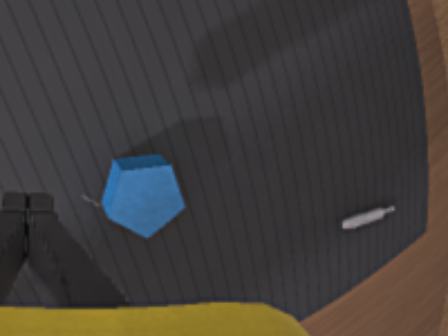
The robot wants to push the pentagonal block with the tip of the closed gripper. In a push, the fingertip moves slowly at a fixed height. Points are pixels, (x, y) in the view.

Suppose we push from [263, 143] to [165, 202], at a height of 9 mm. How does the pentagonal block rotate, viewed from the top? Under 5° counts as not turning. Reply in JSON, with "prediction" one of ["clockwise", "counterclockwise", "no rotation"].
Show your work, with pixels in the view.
In the view, it goes mostly left.
The center of mass is at [142, 193].
The push's line passes below the center of mass.
Pushing left, below the center of mass, turns it clockwise.
Answer: {"prediction": "clockwise"}
